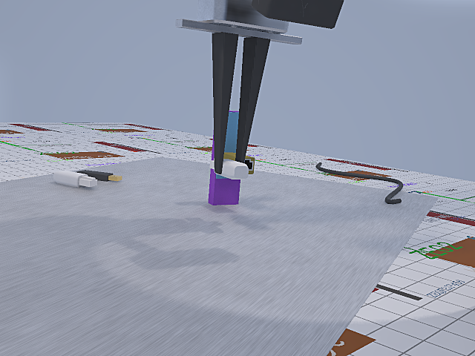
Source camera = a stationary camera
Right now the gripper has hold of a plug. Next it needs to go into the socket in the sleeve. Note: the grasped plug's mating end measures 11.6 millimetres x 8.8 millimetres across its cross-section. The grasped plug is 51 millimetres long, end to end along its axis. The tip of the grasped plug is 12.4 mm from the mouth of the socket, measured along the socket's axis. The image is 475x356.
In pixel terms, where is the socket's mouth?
[246, 165]
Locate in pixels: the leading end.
[215, 164]
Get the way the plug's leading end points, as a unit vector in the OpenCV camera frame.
[-0.45, -0.15, 0.88]
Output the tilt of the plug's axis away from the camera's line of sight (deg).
26
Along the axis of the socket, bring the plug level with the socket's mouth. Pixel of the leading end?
[209, 162]
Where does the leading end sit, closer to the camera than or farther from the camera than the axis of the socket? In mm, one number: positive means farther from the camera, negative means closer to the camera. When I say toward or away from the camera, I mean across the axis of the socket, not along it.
-40.0
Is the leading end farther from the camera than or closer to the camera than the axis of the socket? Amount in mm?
40.0 mm closer
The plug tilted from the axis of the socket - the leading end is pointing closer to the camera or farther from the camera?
Farther
